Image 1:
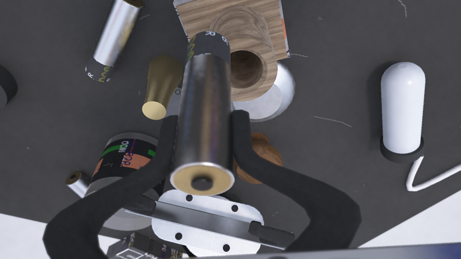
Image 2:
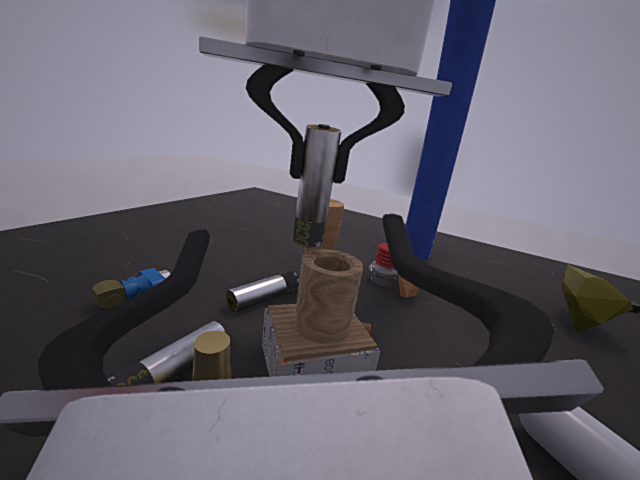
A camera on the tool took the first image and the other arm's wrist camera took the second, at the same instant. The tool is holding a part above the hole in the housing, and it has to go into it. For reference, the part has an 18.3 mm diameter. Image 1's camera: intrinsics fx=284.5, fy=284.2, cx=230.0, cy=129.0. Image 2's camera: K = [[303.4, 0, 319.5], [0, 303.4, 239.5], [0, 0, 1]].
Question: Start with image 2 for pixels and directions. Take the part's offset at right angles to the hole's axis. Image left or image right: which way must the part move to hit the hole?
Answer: Image right
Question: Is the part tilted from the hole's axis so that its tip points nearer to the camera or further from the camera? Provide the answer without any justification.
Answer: further
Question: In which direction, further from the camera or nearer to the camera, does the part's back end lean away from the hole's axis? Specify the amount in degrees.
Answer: nearer, 7.4 deg
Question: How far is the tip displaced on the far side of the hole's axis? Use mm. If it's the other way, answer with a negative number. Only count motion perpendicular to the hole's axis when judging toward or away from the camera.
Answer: 13.1
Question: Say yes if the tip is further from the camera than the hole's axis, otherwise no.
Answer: yes
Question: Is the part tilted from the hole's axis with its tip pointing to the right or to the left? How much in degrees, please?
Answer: left, 1.1 deg
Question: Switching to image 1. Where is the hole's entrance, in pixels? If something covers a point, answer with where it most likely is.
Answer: (241,72)
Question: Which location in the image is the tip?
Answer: (209,49)
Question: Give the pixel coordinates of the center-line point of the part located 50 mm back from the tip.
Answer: (204,140)
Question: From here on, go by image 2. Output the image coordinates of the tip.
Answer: (307,240)
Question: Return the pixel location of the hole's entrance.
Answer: (332,261)
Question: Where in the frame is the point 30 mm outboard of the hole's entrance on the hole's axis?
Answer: (340,210)
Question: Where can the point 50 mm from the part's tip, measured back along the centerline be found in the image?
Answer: (319,157)
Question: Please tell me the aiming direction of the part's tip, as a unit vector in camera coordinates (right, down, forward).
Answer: [-0.14, 0.88, 0.46]
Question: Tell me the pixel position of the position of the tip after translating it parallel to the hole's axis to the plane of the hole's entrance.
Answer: (306,248)
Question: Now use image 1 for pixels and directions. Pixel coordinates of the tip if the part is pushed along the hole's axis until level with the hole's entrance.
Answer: (209,44)
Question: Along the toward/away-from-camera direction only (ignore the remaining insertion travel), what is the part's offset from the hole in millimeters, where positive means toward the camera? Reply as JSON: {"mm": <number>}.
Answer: {"mm": 14.5}
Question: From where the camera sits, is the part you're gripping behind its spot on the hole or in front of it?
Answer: In front
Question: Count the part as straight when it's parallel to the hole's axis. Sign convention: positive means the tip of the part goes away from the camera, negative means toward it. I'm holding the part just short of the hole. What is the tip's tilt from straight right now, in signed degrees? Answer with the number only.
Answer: -7.4
